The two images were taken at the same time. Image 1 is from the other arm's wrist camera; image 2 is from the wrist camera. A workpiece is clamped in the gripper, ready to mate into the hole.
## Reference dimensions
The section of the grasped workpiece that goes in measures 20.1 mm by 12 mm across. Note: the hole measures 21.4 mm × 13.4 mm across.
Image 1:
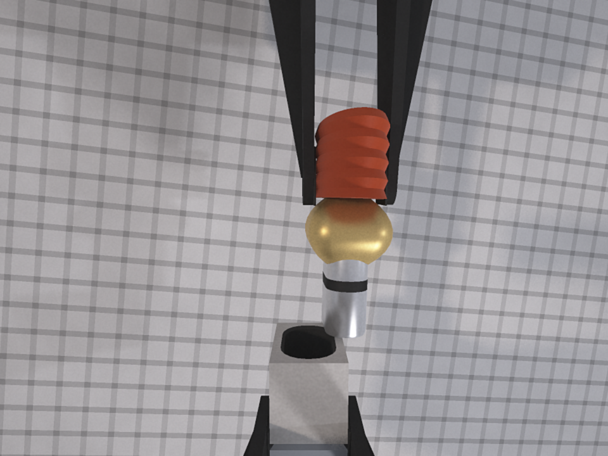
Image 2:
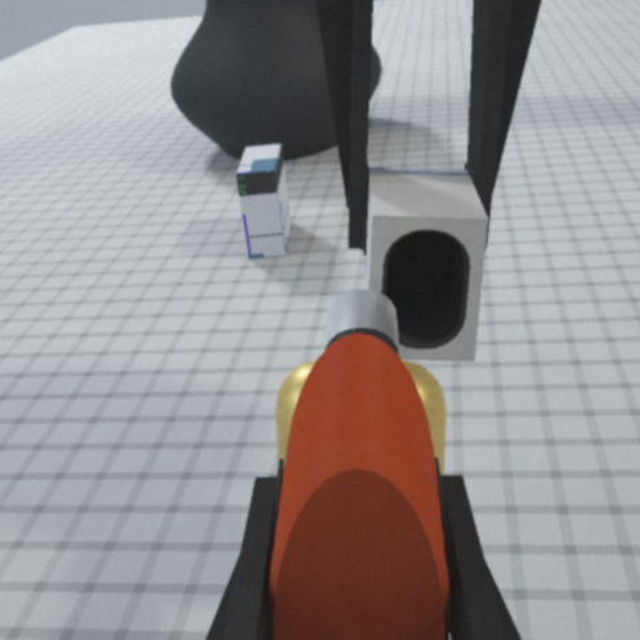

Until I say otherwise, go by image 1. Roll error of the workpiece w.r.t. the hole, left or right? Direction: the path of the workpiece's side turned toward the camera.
right
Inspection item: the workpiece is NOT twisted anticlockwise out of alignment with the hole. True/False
False
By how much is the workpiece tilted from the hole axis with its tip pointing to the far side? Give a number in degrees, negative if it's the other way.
-2
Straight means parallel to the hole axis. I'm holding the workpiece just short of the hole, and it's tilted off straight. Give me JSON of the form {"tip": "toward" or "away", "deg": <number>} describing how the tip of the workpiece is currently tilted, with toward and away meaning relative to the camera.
{"tip": "toward", "deg": 2}
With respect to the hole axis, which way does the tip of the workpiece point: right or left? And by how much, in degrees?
1 degree left
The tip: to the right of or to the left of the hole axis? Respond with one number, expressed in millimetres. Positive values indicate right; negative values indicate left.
9.9
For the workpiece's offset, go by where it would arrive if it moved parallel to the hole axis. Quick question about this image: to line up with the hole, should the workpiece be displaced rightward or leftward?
It should be displaced leftward.
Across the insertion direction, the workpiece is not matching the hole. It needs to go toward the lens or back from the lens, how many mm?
Toward the lens, 9.7 mm.
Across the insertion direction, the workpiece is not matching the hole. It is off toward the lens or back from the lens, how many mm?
Back from the lens, 9.7 mm.
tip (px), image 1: [342, 326]
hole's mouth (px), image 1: [308, 340]
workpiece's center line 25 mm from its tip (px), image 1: [345, 245]
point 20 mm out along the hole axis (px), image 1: [308, 270]
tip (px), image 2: [362, 337]
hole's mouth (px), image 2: [424, 290]
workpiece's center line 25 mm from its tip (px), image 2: [361, 431]
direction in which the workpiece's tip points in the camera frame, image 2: [0.03, -0.33, 0.94]
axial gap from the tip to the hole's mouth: 0.5 mm
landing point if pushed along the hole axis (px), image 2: [362, 335]
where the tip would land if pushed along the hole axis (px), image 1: [342, 328]
